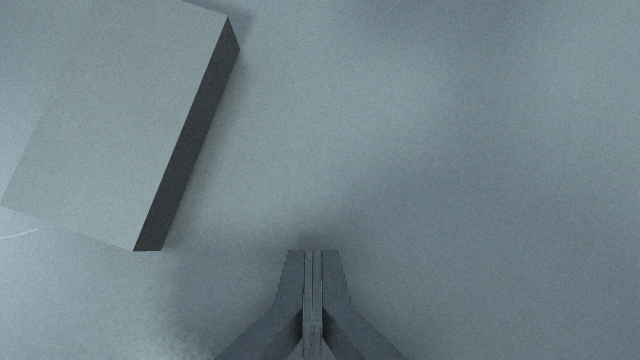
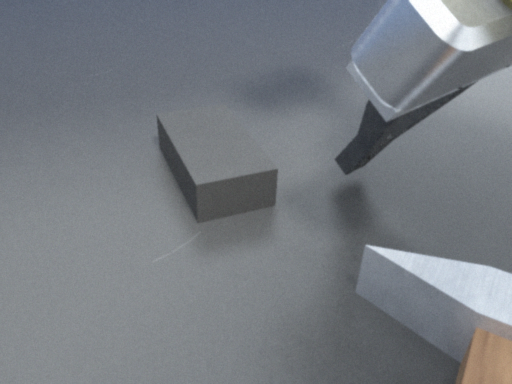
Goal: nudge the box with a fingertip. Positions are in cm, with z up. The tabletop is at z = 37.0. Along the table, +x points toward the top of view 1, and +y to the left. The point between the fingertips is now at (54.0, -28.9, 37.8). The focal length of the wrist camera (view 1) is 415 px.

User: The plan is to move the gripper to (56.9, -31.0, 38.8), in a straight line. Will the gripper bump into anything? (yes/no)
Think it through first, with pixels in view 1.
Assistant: Path of the gripper's tip: (313, 265) to (390, 158)
Height above the table: 0.8 cm to 1.8 cm
Nothing is in the way.
Answer: no

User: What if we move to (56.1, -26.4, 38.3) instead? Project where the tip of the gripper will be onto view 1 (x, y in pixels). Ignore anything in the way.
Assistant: (225, 190)
